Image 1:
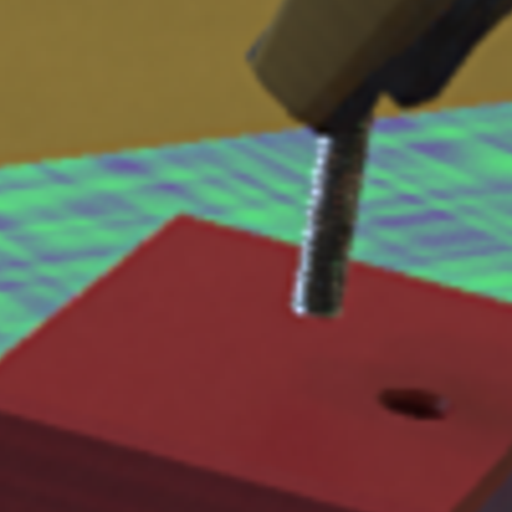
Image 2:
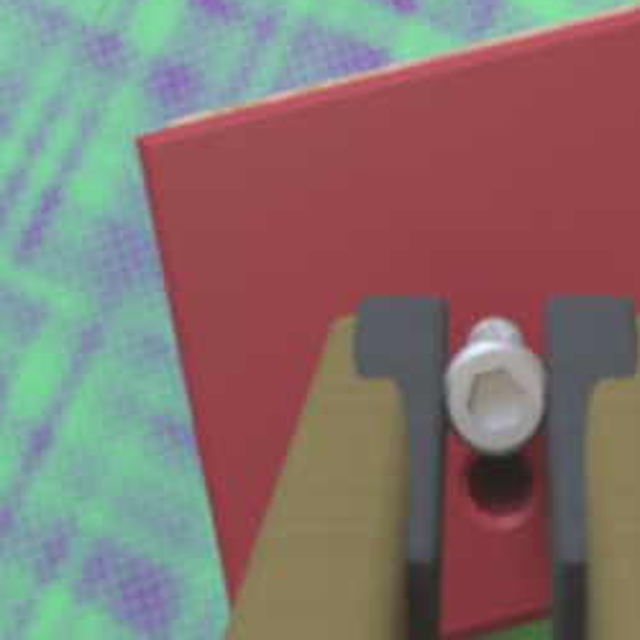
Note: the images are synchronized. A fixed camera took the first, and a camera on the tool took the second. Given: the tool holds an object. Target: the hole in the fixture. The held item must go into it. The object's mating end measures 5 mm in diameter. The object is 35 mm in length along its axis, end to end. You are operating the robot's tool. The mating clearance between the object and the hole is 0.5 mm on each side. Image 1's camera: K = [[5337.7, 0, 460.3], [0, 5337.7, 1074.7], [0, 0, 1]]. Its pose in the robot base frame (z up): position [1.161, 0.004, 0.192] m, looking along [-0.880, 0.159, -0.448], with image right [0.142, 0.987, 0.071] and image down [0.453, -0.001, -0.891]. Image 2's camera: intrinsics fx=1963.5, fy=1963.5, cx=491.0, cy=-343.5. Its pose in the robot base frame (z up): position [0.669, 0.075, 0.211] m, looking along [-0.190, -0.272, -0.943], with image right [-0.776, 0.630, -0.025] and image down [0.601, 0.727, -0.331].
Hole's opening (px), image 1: x=416, y=403
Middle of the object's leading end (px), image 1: x=316, y=310
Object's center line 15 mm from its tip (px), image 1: x=341, y=163
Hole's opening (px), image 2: x=500, y=483
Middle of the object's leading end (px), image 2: x=495, y=346
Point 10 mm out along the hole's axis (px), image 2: x=500, y=504
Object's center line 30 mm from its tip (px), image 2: x=495, y=389
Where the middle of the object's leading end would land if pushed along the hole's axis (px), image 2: x=495, y=340
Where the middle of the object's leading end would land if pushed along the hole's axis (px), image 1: x=307, y=364
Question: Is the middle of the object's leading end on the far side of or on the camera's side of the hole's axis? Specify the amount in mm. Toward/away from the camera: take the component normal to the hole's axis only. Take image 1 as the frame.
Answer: Far side, 5.4 mm
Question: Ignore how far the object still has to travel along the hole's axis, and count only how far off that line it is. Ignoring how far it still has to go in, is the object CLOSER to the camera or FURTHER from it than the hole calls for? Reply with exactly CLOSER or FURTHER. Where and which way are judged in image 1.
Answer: FURTHER
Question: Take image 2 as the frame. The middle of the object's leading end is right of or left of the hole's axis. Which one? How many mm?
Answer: Left, 0.5 mm
